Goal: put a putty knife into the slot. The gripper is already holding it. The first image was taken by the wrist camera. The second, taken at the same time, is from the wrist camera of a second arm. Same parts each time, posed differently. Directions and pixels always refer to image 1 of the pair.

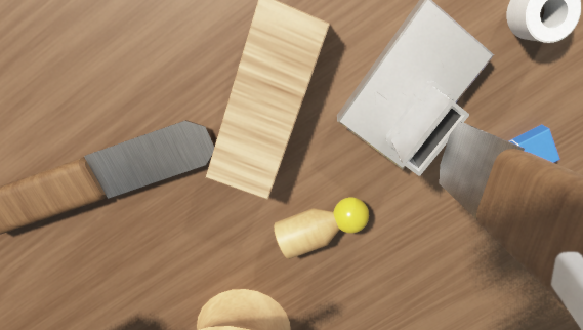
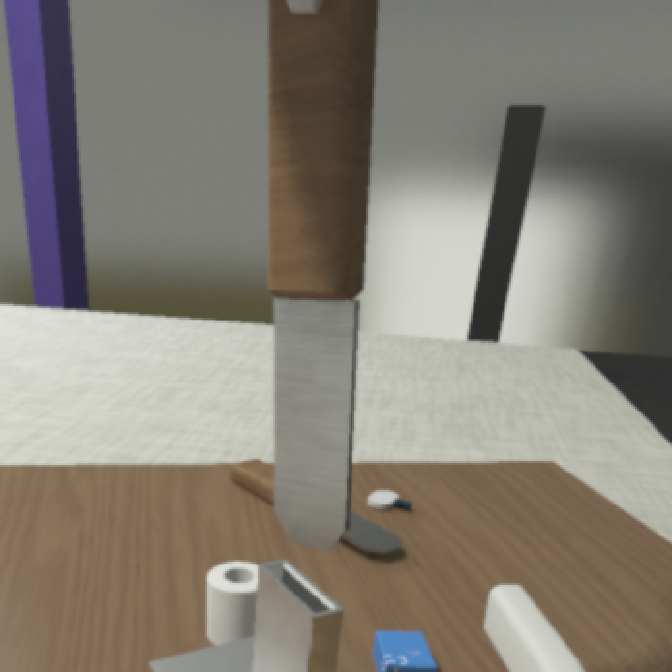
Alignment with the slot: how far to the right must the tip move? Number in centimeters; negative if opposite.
-0.2
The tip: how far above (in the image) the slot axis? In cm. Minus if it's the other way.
-0.2
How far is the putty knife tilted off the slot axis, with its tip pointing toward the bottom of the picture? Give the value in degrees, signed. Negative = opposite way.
5
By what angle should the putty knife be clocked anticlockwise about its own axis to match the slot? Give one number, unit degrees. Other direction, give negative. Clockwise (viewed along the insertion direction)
-21
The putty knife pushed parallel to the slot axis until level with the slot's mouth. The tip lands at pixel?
(439, 142)
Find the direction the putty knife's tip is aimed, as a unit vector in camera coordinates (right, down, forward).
[-0.10, -0.34, 0.93]

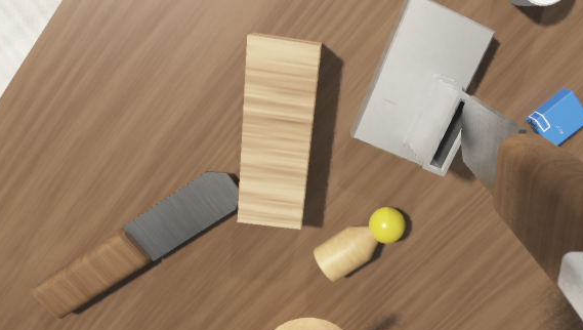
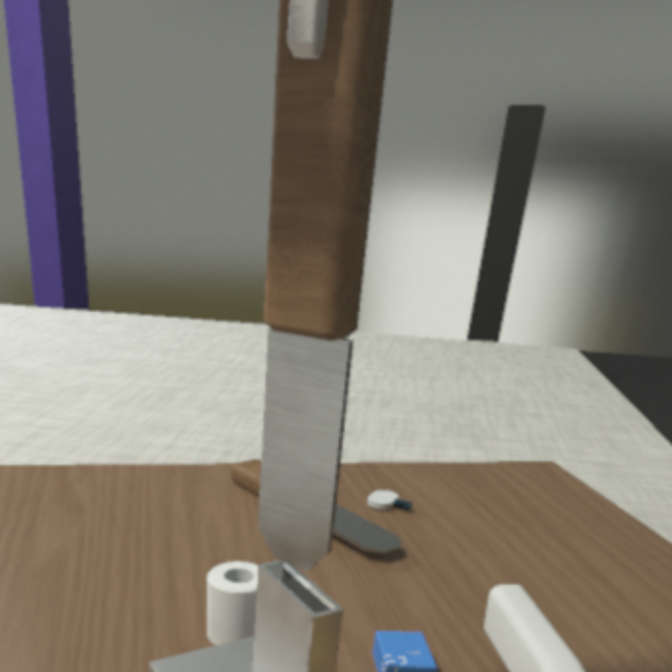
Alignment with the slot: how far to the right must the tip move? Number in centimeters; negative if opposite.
-0.3
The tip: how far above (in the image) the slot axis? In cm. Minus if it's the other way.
0.5
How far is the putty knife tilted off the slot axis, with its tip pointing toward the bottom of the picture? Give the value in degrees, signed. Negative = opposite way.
0
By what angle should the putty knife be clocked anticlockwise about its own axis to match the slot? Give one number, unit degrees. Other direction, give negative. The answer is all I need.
-24
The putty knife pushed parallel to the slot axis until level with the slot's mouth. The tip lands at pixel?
(460, 122)
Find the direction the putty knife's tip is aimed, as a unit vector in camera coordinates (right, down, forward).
[-0.05, -0.42, 0.91]

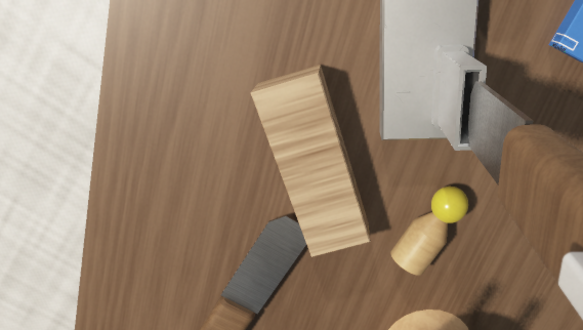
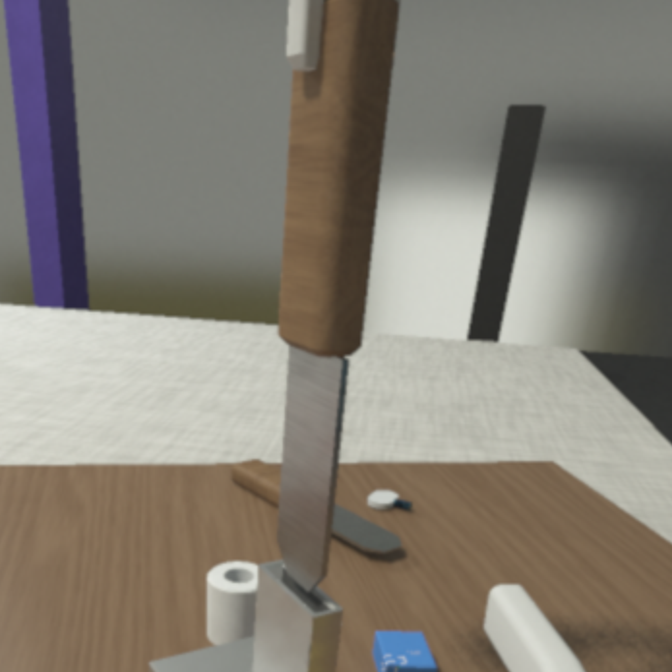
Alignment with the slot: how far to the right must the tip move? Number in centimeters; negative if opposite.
0.0
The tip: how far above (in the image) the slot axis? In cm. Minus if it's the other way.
0.0
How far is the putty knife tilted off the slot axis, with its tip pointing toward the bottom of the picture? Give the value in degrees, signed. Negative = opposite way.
0
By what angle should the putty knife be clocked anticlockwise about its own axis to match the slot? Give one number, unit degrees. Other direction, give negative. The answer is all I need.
0
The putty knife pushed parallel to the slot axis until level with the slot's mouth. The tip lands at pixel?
(469, 109)
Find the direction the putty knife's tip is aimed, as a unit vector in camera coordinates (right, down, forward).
[-0.03, -0.46, 0.89]

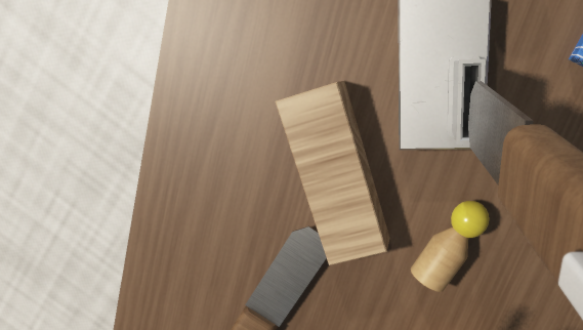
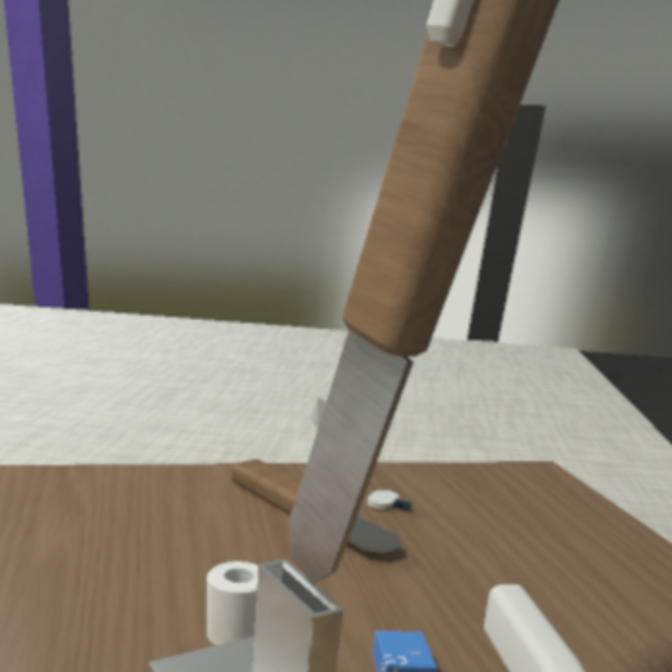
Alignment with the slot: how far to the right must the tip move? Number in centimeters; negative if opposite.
0.0
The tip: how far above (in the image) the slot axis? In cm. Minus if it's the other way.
-0.2
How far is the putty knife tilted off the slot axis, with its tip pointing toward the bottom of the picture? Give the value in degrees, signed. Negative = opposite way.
-9
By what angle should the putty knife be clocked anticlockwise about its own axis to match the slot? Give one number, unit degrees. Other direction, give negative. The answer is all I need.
1
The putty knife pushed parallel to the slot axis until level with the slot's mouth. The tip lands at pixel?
(469, 109)
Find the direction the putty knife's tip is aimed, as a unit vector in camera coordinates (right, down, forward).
[-0.03, -0.46, 0.89]

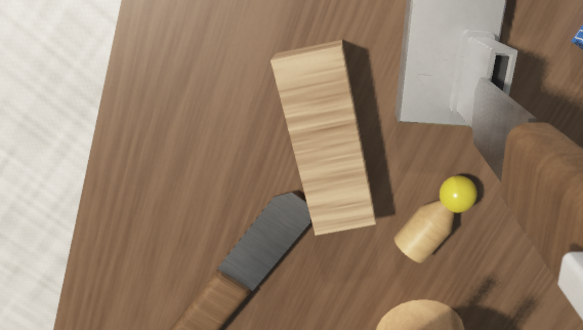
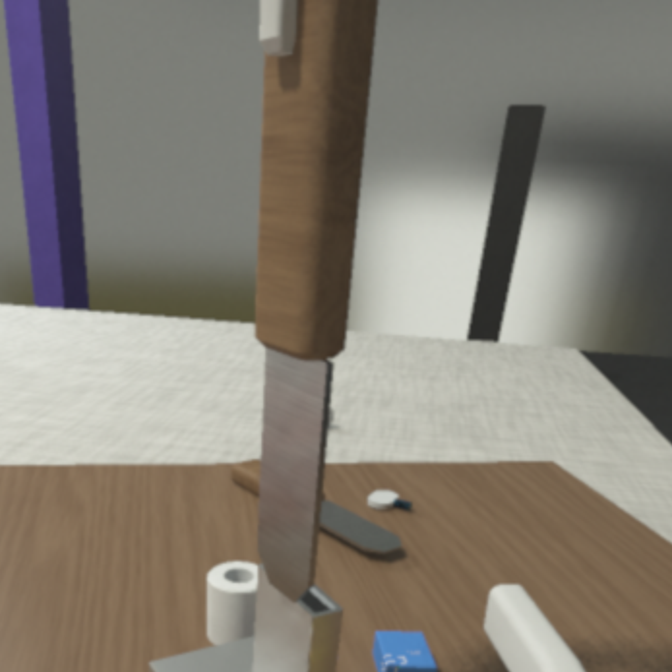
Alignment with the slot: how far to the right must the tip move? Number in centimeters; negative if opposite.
0.8
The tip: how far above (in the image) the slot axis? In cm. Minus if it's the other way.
-0.4
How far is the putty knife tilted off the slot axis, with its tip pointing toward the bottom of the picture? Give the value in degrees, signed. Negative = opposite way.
0
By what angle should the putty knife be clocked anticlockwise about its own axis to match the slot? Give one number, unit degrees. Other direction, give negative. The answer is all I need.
-5
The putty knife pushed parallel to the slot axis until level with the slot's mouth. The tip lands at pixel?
(473, 105)
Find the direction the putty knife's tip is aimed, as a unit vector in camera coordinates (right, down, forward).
[-0.02, -0.47, 0.88]

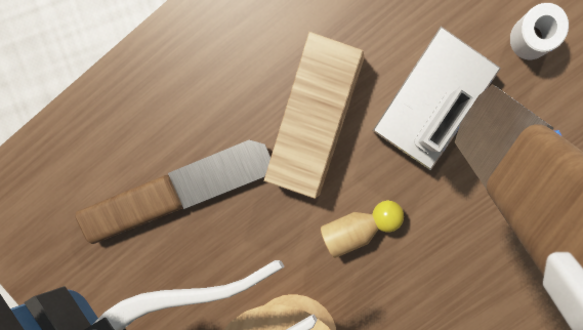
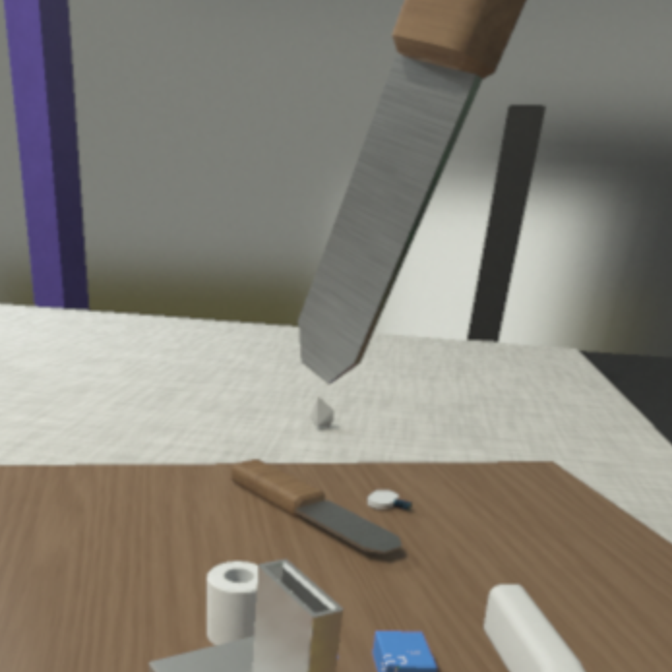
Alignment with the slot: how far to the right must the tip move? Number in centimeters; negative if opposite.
0.0
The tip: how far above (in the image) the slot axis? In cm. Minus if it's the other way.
0.0
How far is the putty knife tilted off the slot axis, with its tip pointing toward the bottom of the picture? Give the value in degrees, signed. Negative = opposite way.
-17
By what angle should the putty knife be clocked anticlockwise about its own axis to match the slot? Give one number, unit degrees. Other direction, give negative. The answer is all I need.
-4
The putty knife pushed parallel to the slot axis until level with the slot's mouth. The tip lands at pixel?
(450, 118)
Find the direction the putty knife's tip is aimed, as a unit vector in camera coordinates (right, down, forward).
[-0.03, -0.46, 0.89]
